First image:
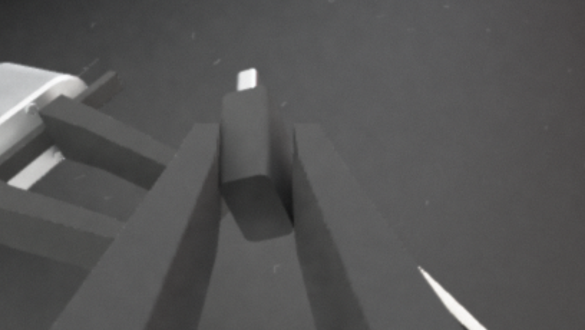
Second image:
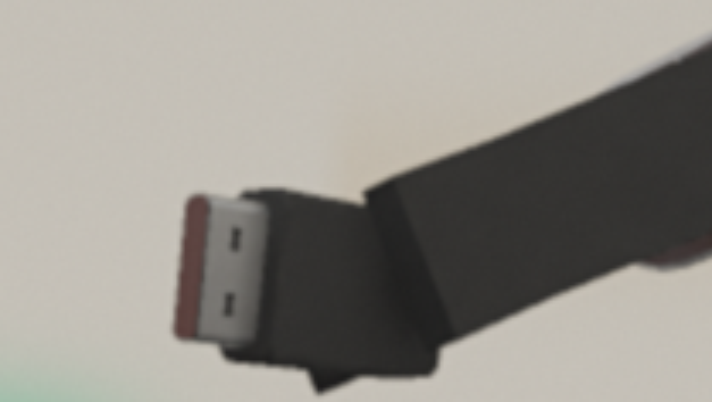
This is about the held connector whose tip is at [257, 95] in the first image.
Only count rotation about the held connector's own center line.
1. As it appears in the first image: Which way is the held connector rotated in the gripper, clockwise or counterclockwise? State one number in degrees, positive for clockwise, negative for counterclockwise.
-18.7

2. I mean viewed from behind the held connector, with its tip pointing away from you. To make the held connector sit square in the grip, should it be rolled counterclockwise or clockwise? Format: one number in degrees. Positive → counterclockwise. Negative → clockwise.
-18.7
